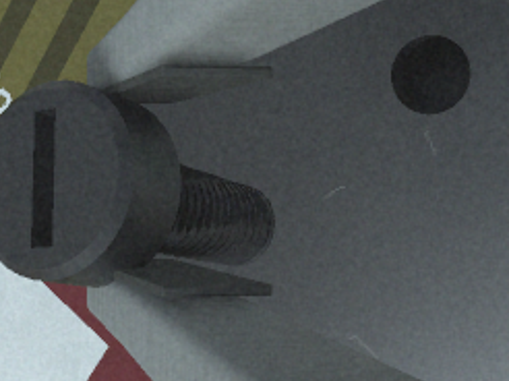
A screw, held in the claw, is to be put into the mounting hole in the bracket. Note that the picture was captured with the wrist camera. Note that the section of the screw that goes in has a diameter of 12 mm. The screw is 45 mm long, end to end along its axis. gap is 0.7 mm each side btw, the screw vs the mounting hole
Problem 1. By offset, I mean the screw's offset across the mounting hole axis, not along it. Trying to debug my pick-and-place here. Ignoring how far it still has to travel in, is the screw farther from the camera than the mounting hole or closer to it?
Farther
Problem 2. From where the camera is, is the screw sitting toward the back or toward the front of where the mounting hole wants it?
back
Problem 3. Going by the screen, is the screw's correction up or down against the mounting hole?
The correction is up on the screen.
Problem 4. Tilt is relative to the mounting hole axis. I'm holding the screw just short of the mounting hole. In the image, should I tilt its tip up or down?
Up
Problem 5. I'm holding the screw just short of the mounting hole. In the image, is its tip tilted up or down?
Down
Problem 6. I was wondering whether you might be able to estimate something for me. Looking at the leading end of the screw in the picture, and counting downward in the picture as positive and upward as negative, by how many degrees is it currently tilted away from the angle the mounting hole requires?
+13°
